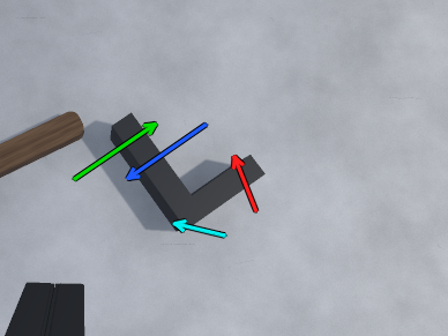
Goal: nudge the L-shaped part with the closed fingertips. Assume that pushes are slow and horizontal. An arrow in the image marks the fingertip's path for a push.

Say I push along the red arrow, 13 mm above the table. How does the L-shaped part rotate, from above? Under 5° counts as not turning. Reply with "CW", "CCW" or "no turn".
CCW
